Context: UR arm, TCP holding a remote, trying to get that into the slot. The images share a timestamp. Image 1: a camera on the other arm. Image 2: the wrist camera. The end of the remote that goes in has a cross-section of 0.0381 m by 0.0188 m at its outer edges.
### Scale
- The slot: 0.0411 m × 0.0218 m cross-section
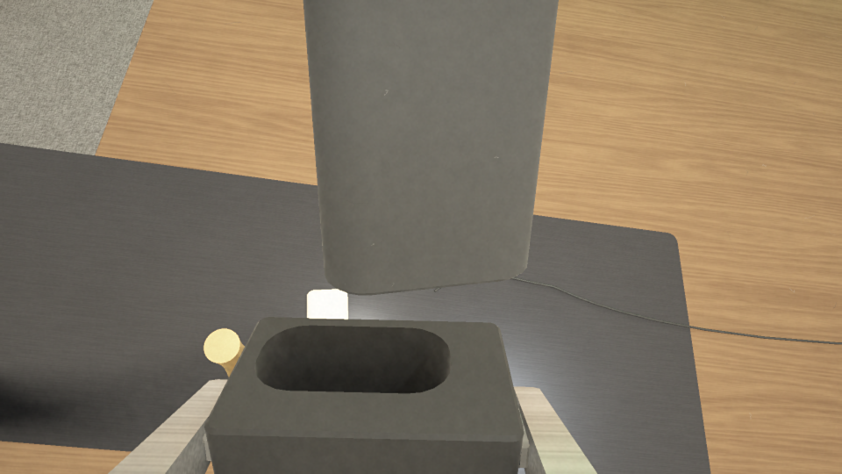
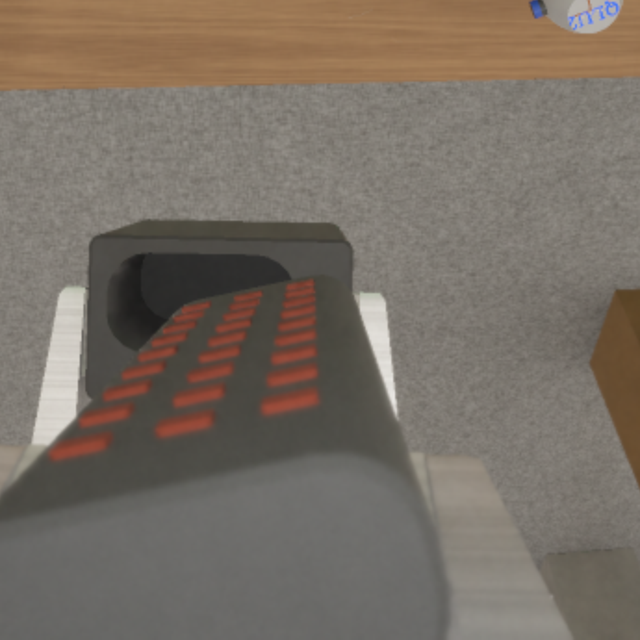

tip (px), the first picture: x=426, y=265
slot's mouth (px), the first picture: x=355, y=356
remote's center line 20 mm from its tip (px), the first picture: x=428, y=163
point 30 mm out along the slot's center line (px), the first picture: x=350, y=229
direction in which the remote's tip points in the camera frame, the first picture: [-0.01, 0.90, 0.43]
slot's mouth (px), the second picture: x=201, y=303
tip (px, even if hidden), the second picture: x=264, y=334
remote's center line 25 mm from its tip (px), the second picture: x=257, y=356
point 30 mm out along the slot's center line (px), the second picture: x=186, y=323
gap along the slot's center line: 24 mm
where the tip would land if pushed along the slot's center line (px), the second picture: x=267, y=317
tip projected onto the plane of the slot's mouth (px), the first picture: x=422, y=366
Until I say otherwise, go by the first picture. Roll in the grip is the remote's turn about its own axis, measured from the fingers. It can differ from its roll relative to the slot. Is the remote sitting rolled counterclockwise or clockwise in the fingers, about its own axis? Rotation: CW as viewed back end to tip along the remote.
counterclockwise
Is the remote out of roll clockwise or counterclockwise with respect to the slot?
counterclockwise
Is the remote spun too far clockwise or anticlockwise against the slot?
anticlockwise
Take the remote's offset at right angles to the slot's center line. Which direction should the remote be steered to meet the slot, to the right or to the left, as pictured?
It should be steered to the left.
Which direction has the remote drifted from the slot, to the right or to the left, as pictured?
It has drifted to the right.
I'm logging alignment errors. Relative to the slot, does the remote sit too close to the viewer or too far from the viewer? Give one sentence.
It sits too close to the viewer.
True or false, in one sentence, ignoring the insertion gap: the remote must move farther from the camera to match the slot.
True, it must move farther from the camera.
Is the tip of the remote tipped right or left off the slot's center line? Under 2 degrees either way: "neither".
neither
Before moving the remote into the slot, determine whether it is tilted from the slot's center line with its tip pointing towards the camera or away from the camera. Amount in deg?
0.0 degrees
